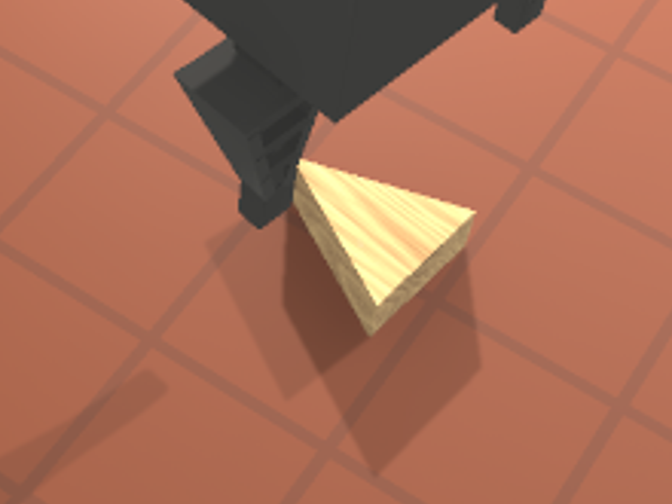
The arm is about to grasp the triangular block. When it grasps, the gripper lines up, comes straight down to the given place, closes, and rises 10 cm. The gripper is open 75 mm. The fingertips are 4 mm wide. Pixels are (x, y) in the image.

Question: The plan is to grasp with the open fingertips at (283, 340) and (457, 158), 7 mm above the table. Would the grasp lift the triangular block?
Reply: Yes.
